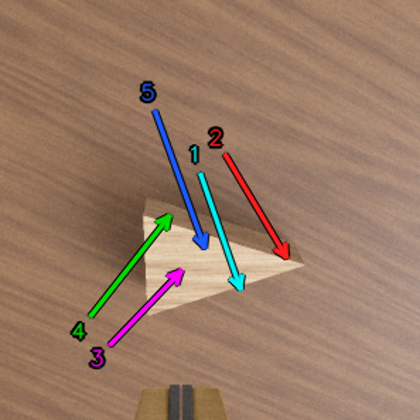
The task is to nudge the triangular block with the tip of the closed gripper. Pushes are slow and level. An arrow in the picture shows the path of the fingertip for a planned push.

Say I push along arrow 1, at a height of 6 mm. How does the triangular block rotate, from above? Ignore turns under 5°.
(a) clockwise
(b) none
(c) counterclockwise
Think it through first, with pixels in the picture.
The push goes from [200, 174] to [240, 288].
In the picture, it goes mostly down.
The center of mass is at [198, 255]. Projected to the push's height, it's at [197, 248].
The push's line passes right of the center of mass.
Pushing down, right of the center of mass, turns it clockwise.
Answer: a
